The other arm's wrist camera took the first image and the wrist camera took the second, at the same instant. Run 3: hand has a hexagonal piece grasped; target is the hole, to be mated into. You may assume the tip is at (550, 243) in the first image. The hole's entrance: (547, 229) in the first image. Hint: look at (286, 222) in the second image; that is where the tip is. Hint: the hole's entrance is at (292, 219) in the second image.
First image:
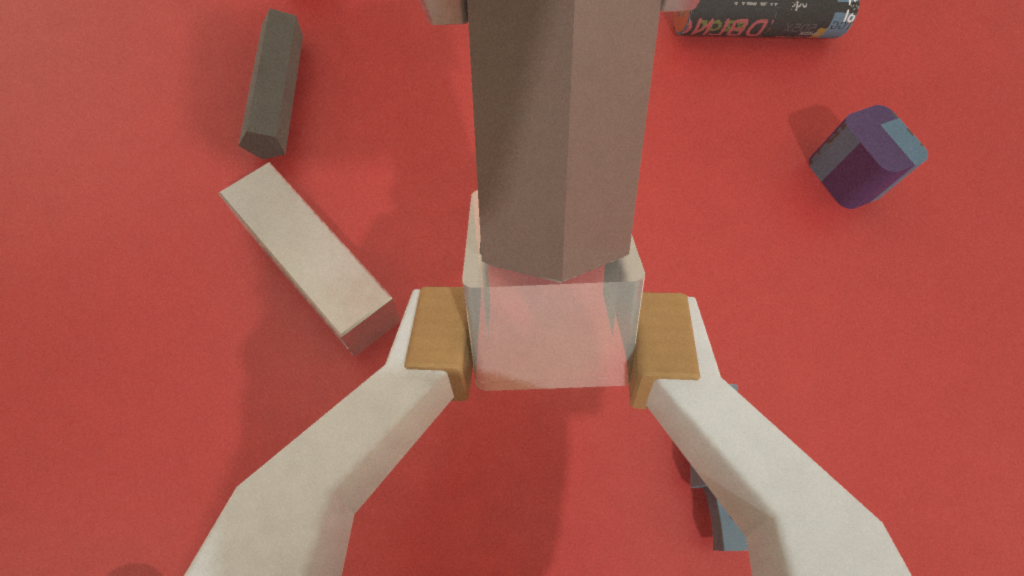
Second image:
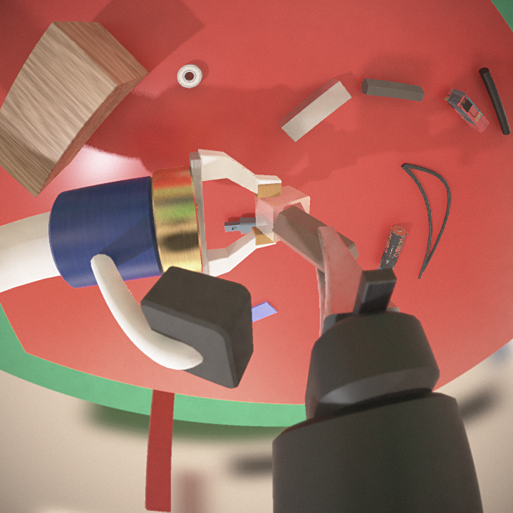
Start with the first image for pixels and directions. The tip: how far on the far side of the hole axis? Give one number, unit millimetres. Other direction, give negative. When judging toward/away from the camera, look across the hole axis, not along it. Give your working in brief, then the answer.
The first image: tip at (550, 243), hole at (547, 229)
The second image: tip at (286, 222), hole at (292, 219)
Let g be the gap along the axis, d the offset away from the first image's camera, and s the offset to the right in the first image
s ≈ 0.4 mm
In the first image it looks -2.4 mm out along the axis: 0.85 g + 0.52 d = -2.4
In the second image it looks 4.2 mm across the axis (down is positive): -0.64 d + 0.77 s = 4.2
Solving: g = 0.9 mm, d = -6.1 mm
So: -6.1
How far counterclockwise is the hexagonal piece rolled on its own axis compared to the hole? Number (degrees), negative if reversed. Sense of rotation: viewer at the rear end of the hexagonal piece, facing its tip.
4
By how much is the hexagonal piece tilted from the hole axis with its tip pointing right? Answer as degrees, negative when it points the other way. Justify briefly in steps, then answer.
Tip at (550, 243)
30 mm back along its center line: (555, 51)
If it were straight, that would be at (550, 54)
The difference has a component of 6.0 px right
At about 7.42 px/mm, that's 6.0 / 7.42 = 0.8 mm
Its rear end leans asin(0.8 / 30) = 2° that way, so its tip points left
So: -2
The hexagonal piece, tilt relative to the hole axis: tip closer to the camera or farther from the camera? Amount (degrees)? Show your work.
Tip at (550, 243)
30 mm back along its center line: (555, 51)
If it were straight, that would be at (550, 54)
The difference has a component of 3.9 px farther from the camera
At about 2.0 px/mm, that's 3.9 / 2.0 = 2.0 mm
Its rear end leans asin(2.0 / 30) = 4° that way, so its tip points closer to the camera
So: closer, 4°
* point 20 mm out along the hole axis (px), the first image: (547, 118)
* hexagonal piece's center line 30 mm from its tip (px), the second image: (316, 242)
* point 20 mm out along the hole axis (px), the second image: (310, 231)
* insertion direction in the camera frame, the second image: [-0.52, -0.50, 0.69]
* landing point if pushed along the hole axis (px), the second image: (285, 221)
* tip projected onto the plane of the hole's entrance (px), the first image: (550, 248)
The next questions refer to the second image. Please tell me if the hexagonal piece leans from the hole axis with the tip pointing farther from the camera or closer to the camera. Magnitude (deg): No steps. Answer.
closer, 4°
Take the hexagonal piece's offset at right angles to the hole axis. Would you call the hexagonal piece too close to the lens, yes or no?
Yes
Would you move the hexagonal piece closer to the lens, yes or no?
No
